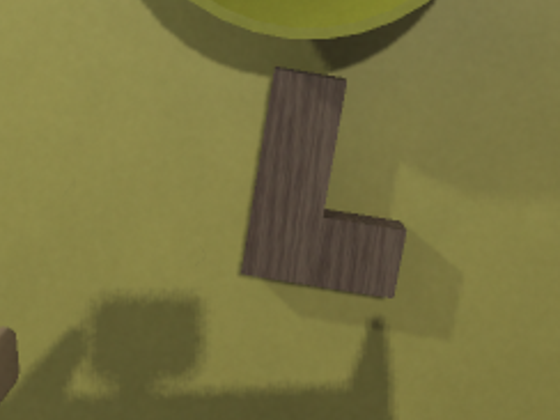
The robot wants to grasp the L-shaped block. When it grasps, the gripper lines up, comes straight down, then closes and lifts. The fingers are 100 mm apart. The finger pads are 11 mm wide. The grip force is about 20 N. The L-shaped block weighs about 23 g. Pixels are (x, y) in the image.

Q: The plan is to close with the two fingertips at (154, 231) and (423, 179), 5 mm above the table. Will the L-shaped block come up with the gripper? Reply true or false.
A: true
